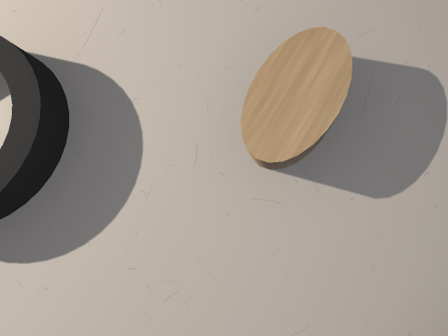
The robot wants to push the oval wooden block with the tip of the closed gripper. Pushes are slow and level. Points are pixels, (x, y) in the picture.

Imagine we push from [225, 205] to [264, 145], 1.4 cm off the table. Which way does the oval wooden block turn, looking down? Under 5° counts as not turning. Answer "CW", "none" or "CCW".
none
